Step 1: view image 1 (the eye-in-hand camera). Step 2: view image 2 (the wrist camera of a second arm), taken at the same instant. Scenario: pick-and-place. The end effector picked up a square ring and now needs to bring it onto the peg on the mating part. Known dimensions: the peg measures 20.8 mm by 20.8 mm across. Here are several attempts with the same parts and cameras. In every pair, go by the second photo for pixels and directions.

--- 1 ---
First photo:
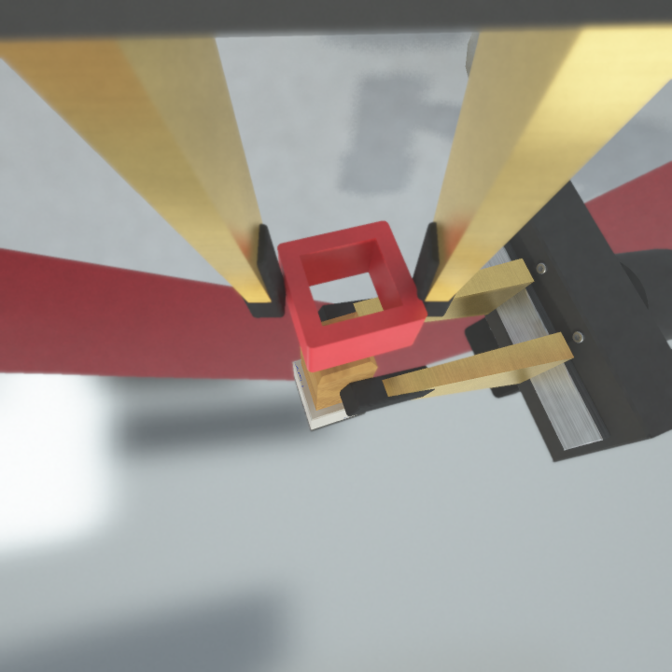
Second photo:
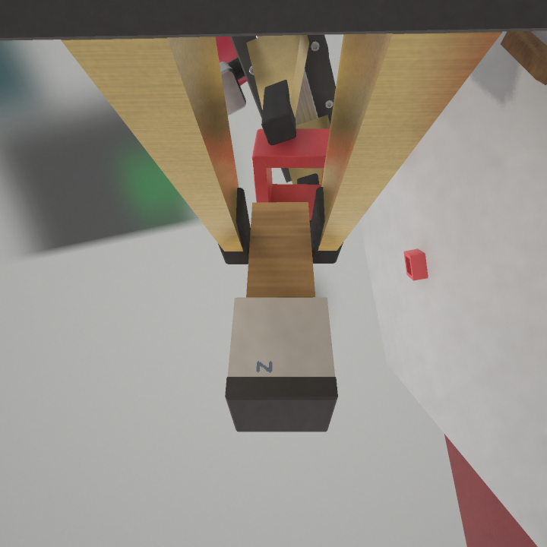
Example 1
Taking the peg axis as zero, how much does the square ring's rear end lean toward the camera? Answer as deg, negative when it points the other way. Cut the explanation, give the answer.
+1.0
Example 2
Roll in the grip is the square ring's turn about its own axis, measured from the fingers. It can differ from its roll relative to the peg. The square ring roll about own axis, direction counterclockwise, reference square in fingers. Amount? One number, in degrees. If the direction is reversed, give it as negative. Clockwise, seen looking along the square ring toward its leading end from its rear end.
+17.6
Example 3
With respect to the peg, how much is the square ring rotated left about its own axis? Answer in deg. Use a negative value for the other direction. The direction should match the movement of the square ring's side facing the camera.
+1.6
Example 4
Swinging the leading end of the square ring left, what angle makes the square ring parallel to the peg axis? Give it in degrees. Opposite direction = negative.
-4.1
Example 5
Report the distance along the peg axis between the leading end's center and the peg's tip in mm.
12.7 mm

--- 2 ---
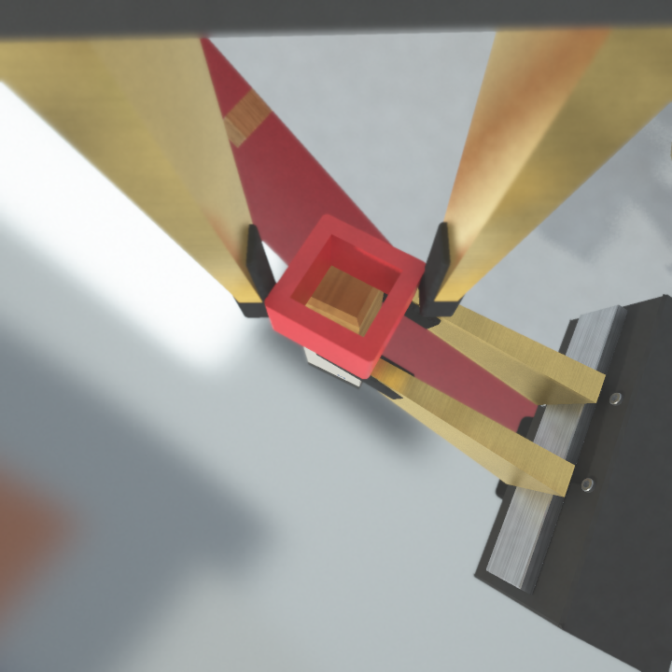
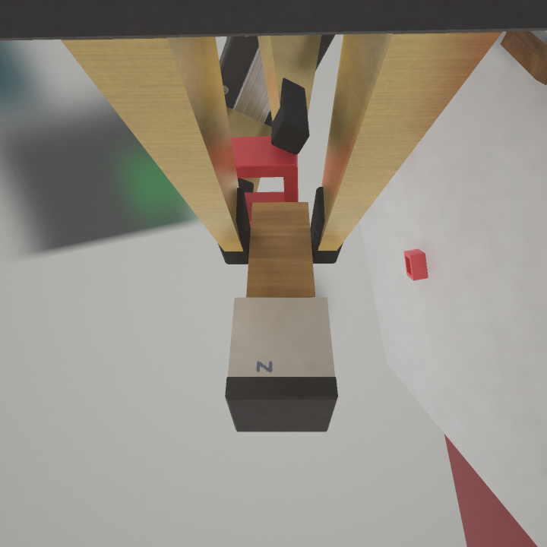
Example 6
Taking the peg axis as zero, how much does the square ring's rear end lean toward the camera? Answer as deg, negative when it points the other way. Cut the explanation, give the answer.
+1.7
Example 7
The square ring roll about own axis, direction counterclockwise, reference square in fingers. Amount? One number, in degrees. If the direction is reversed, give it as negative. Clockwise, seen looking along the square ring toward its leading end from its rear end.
-29.4
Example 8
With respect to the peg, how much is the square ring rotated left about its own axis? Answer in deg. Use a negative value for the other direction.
+2.6
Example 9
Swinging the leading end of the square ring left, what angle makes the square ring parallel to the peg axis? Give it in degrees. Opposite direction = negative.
-1.7
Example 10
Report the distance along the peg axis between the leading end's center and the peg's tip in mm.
5.5 mm

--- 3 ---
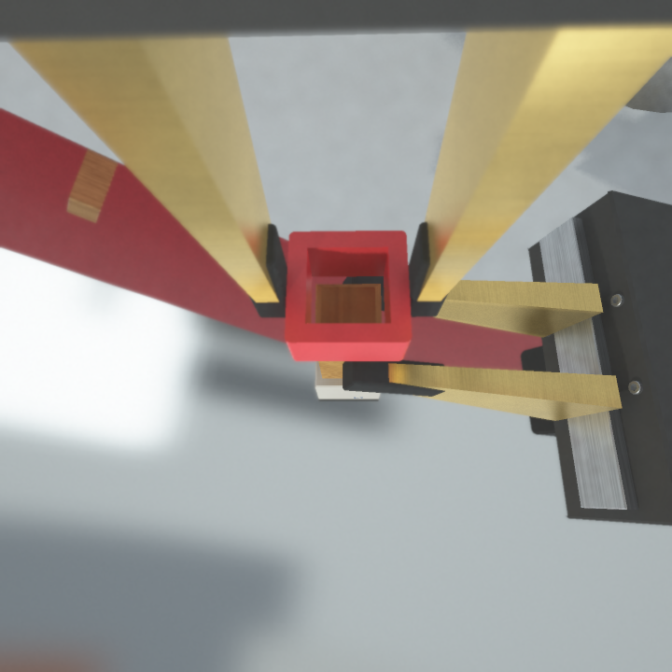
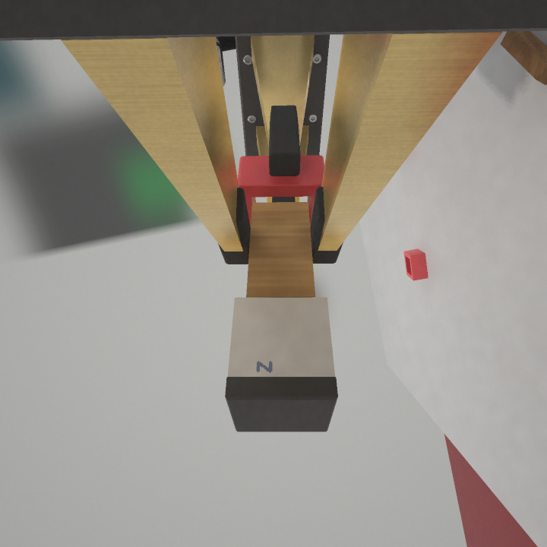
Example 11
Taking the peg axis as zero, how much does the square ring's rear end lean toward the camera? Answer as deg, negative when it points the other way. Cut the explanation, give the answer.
+0.1
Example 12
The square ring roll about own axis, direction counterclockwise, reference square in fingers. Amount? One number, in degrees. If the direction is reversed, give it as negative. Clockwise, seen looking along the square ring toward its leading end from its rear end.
0.0
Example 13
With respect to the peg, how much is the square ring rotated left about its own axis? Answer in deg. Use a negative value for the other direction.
0.0
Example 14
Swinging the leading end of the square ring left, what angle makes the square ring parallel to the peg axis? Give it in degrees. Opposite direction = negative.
0.0
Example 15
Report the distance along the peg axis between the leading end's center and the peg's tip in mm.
0.2 mm

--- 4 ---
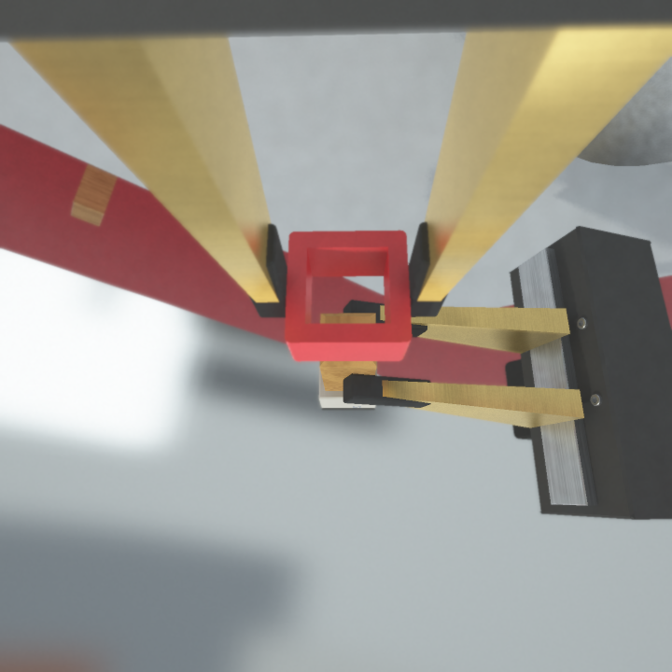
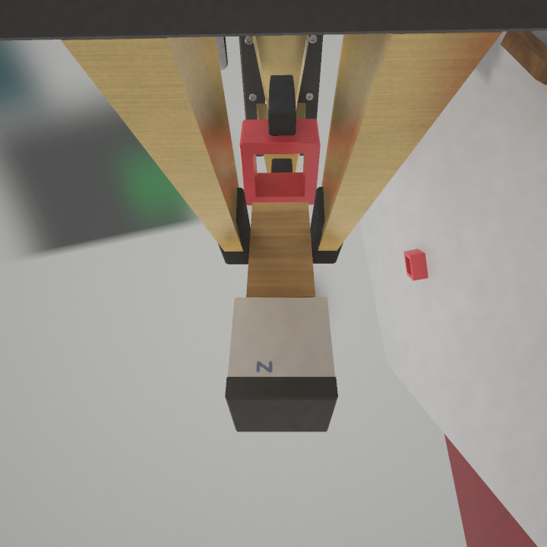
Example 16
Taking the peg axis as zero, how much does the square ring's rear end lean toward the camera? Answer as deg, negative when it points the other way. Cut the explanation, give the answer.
0.0
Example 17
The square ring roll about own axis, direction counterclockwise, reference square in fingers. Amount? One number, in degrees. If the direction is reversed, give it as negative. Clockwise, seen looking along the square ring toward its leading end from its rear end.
0.0
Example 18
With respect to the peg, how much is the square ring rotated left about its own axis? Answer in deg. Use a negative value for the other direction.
0.0
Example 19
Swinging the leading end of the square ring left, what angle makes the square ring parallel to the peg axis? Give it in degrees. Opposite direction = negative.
0.0
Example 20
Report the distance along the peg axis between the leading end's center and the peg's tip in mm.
27.4 mm

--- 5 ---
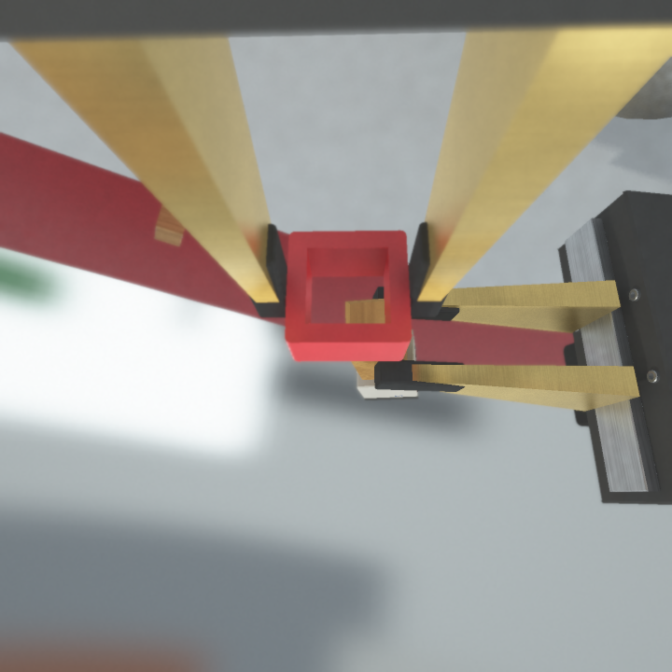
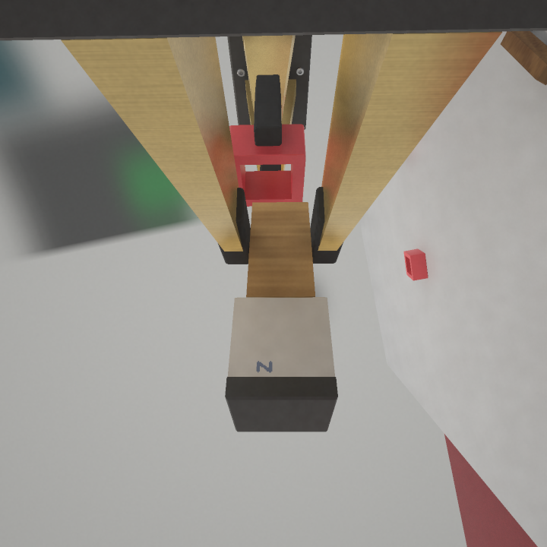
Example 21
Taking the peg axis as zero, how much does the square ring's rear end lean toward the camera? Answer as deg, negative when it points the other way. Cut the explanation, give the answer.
+9.9
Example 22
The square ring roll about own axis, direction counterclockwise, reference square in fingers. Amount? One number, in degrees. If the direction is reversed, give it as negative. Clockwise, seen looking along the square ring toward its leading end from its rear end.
0.0
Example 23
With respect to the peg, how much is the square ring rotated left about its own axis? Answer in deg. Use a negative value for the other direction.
0.0
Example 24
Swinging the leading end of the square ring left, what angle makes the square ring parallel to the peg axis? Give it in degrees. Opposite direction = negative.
+0.7
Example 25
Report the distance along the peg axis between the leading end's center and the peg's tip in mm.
28.4 mm

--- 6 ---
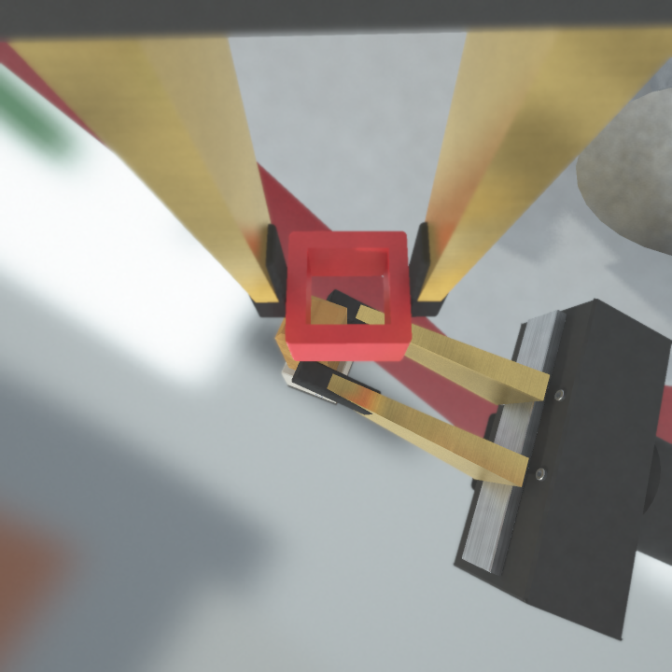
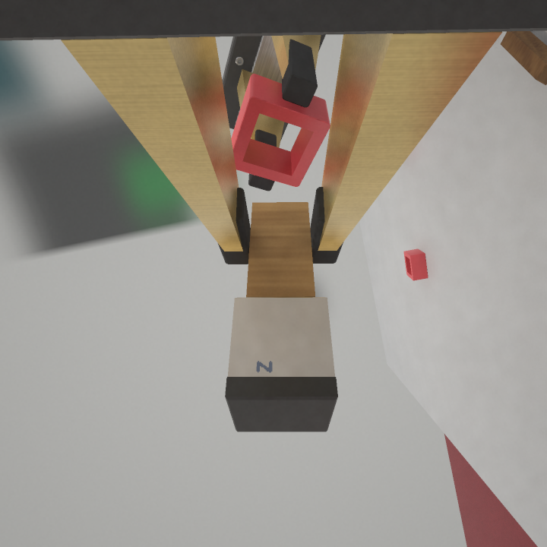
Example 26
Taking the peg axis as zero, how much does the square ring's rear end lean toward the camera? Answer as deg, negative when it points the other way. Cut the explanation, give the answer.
+0.9
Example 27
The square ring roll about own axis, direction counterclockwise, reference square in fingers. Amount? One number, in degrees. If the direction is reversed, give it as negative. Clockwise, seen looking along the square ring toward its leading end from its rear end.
0.0
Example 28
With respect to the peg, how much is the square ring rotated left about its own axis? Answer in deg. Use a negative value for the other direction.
-21.2
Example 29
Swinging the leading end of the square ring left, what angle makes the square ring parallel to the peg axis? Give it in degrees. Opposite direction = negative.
+0.9
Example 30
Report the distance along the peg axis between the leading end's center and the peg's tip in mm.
26.9 mm
